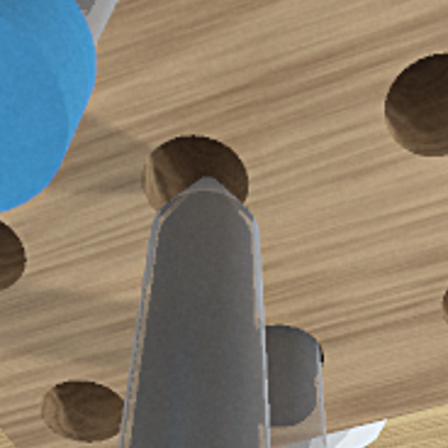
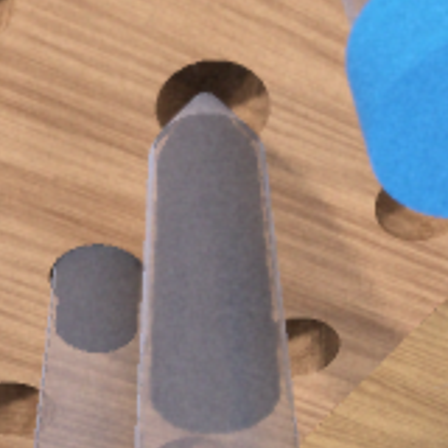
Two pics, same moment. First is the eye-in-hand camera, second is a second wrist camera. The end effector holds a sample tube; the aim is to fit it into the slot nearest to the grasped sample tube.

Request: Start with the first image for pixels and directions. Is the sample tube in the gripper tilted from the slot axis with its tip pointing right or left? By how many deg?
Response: 2° left
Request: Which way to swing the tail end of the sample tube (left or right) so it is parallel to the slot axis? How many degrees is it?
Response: 2° left
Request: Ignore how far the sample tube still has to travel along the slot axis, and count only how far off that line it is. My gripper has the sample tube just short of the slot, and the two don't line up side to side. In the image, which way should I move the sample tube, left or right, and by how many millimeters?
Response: Left, 2 mm
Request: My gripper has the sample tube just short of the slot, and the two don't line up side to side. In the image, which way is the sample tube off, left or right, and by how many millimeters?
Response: Right, 2 mm
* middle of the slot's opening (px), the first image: (195,183)
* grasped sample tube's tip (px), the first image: (207,188)
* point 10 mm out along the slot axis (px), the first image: (190,215)
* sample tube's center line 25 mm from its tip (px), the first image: (203,278)
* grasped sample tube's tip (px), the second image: (205,104)
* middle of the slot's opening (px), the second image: (213,109)
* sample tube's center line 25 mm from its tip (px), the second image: (208,207)
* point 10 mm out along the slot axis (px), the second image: (216,148)
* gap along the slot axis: 1 mm
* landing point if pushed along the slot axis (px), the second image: (205,100)
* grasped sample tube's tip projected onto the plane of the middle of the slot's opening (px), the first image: (208,184)
